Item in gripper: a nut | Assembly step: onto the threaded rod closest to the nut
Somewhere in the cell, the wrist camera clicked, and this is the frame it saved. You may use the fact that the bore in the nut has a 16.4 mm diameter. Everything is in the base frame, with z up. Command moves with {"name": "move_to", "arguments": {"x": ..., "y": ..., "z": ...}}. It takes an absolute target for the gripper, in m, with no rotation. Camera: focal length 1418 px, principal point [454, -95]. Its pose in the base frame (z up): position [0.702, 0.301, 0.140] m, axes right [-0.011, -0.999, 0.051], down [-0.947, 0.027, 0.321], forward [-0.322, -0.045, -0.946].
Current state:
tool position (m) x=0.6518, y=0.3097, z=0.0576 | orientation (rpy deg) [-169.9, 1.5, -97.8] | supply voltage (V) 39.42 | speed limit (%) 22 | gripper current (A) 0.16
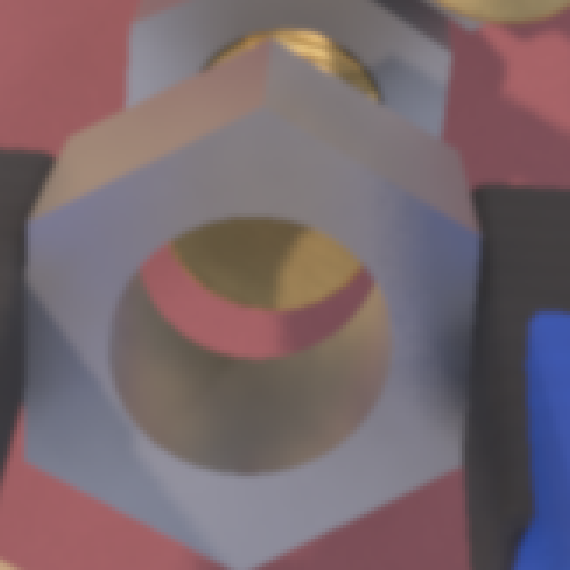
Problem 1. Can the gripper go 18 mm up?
{"name": "move_to", "arguments": {"x": 0.6518, "y": 0.3097, "z": 0.0756}}
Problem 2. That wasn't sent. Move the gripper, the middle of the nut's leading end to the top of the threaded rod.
{"name": "move_to", "arguments": {"x": 0.6504, "y": 0.3095, "z": 0.0522}}
